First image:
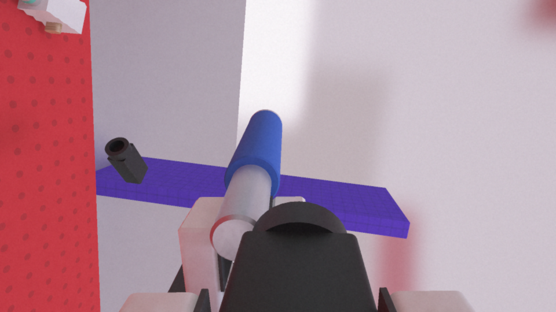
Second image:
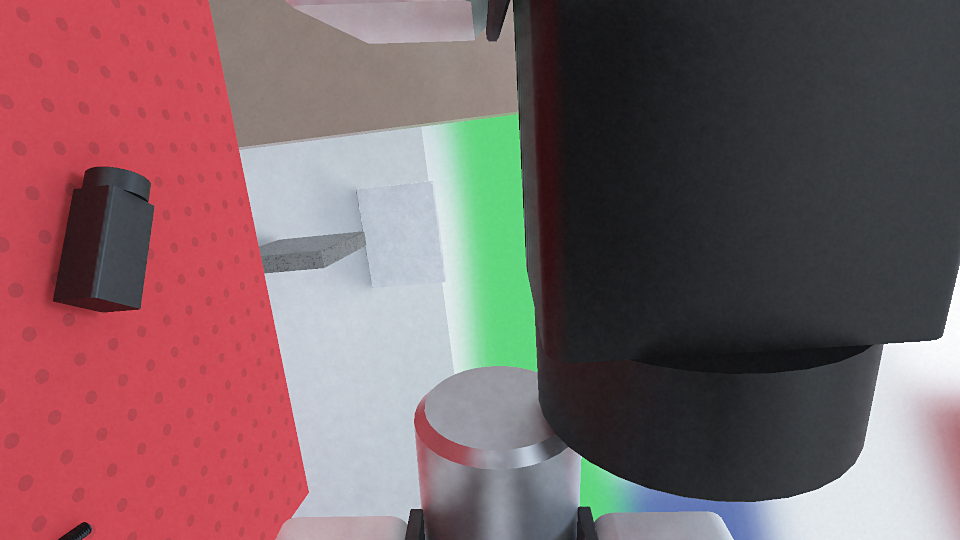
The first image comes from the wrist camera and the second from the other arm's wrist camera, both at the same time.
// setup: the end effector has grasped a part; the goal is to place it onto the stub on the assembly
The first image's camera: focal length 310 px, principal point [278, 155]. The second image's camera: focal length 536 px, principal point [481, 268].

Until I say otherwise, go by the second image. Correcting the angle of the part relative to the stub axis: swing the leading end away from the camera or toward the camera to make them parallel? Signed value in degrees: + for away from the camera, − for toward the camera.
-1
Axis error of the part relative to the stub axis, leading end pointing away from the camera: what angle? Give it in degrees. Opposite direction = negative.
1
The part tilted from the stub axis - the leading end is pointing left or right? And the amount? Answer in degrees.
3° right
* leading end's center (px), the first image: [299, 243]
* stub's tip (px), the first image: [237, 240]
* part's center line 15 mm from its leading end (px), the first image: [298, 285]
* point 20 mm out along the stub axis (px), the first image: [222, 298]
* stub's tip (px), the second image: [497, 402]
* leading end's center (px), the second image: [685, 395]
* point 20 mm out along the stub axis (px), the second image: [492, 181]
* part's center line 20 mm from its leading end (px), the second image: [699, 167]
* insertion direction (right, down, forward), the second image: [0.03, 0.94, 0.33]
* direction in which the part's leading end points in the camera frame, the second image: [0.08, 0.94, 0.34]
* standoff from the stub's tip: 0.8 mm
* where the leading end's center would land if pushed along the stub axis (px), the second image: [684, 402]
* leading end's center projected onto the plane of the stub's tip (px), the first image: [299, 242]
